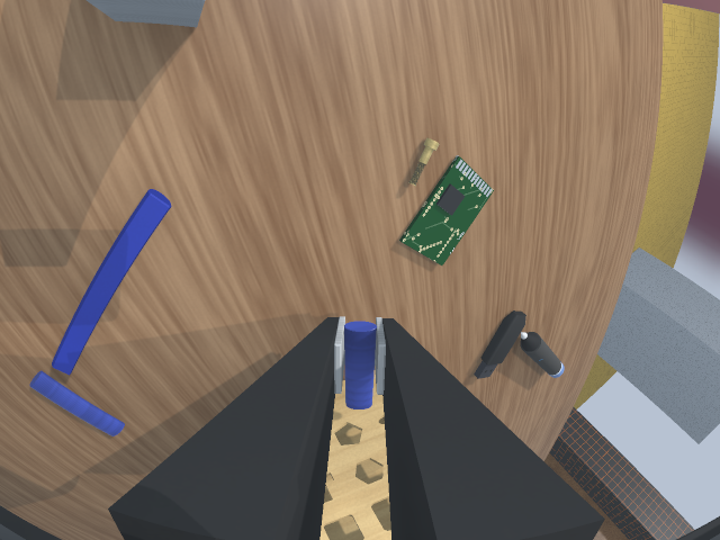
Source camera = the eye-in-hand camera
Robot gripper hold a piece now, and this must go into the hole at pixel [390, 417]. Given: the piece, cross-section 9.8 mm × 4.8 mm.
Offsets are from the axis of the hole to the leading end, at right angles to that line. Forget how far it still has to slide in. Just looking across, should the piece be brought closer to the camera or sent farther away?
farther away

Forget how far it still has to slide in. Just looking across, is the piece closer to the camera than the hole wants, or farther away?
closer

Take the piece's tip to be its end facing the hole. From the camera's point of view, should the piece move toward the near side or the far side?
Toward the far side.

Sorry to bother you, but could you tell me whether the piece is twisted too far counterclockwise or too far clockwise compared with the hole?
Clockwise

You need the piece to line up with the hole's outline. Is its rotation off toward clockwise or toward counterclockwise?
It's off toward clockwise.

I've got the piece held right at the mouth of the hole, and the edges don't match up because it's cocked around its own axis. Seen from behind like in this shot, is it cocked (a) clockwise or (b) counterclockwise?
a

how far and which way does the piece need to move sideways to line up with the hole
12.3 mm right

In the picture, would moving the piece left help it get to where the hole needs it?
No
